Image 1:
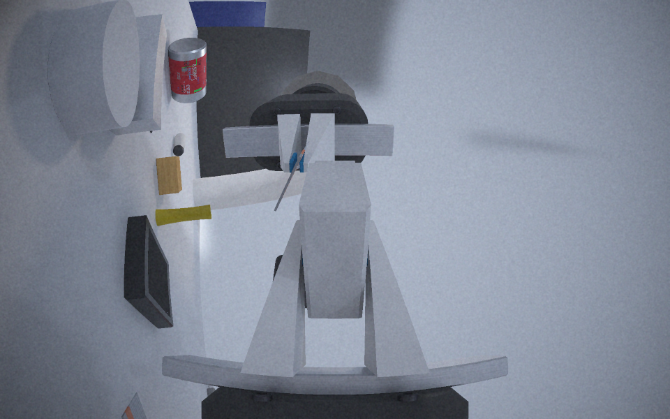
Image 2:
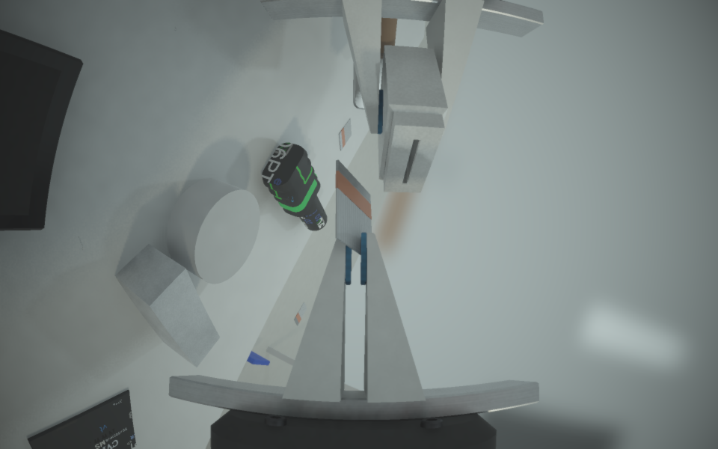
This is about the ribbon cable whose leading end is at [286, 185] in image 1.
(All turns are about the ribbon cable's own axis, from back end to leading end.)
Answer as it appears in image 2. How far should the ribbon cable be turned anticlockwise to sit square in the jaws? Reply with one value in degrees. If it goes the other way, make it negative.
-27
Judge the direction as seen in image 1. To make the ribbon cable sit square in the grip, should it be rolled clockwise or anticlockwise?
anticlockwise
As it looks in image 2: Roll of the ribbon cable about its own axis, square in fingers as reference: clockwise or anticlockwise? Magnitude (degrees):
27 degrees anticlockwise
